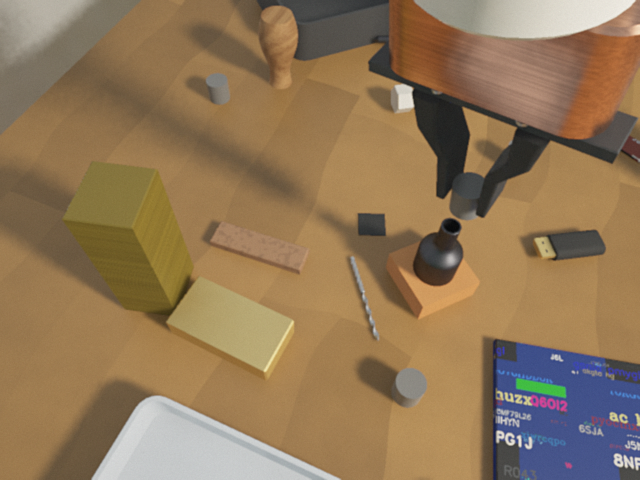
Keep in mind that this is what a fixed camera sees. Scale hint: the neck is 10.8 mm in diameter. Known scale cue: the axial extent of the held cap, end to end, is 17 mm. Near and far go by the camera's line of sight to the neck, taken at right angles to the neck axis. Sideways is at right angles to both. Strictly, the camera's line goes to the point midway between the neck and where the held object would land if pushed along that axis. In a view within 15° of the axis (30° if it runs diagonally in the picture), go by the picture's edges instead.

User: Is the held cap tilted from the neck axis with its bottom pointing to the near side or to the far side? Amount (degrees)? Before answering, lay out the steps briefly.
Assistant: Bottom at [465, 207]
10 mm back along its center line: [468, 194]
If it were straight, that would be at [470, 194]
The difference has a component of 0.9 px to the near side
At about 1.59 px/mm, that's 0.9 / 1.59 = 0.6 mm
Its rear end leans asin(0.6 / 10) = 3° that way, so its bottom points to the far side
Final answer: Far side, 3°
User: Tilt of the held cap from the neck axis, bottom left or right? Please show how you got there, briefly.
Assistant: Bottom at [465, 207]
10 mm back along its center line: [468, 194]
If it were straight, that would be at [470, 194]
The difference has a component of 2.5 px left
At about 2.14 px/mm, that's 2.5 / 2.14 = 1.2 mm
Its rear end leans asin(1.2 / 10) = 7° that way, so its bottom points right
Final answer: Right
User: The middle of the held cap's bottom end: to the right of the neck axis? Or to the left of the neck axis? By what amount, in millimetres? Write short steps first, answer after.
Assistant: Bottom at [465, 207], neck at [451, 225]
Gap along the axis ≈ 15.8 mm
Pushed straight on, it lands at [457, 225]
Its miss has a component of 5.5 px right
Scale that way ≈ 1.96 px/mm
Offset = 5.5 / 1.96 = 2.8 mm
Final answer: Right, 2.8 mm
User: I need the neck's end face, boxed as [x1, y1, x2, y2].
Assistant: [441, 217, 461, 234]
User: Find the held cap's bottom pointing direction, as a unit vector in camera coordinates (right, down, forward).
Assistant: [0.11, 0.54, 0.83]
